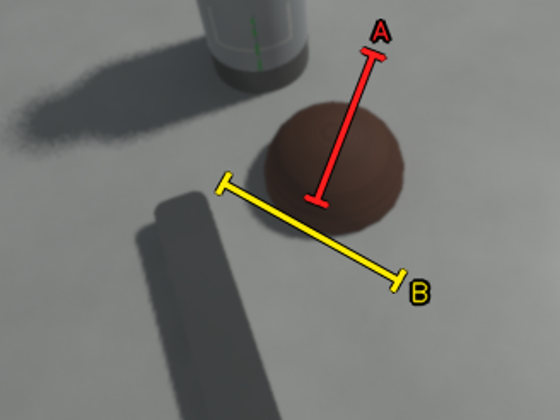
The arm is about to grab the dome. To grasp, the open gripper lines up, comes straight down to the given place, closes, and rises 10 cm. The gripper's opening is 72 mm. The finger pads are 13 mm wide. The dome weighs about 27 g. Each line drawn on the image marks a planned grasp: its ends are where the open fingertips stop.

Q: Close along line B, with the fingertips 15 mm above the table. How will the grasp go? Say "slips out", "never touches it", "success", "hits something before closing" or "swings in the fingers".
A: never touches it
